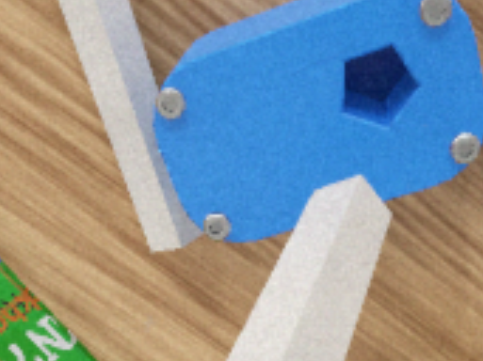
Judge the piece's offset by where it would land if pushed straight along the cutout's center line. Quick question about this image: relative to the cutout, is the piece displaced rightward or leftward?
It's displaced leftward.
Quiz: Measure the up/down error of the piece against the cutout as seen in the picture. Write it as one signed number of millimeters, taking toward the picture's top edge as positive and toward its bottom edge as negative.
-12.7 mm
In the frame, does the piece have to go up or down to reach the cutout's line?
It has to go up in the frame.
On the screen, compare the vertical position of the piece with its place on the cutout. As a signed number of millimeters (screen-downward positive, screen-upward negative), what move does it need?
-12.7 mm
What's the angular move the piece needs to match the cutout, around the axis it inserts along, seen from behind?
5 degrees clockwise
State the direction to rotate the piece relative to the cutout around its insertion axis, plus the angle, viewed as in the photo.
clockwise, 5°
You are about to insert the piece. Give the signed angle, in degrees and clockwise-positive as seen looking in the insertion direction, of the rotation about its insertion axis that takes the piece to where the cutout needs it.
+5°
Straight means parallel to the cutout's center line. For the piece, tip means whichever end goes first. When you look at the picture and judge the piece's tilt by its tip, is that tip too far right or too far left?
The tip is too far right.
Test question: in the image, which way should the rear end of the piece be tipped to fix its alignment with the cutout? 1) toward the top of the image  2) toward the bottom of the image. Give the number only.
1
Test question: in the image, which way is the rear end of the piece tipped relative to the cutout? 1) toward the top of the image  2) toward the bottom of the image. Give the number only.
2
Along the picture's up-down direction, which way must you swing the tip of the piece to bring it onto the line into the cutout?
Downward
